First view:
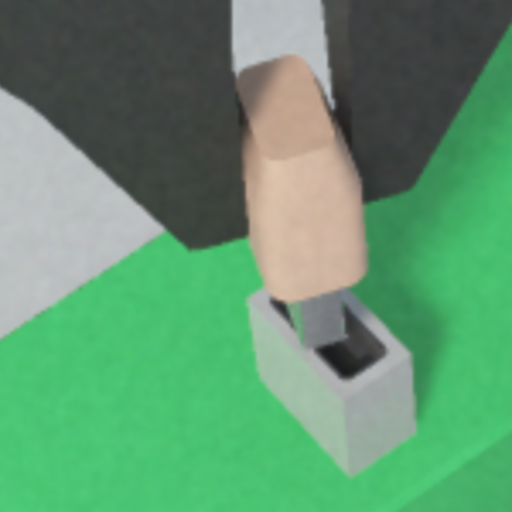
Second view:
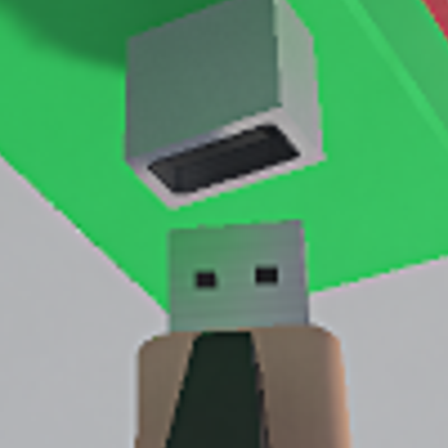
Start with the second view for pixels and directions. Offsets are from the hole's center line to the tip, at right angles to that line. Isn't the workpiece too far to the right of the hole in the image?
Yes
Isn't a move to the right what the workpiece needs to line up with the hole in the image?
No
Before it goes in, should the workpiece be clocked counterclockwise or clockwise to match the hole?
counterclockwise
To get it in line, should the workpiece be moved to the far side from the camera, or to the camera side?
To the camera side, 2 mm.
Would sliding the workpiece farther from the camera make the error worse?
Yes
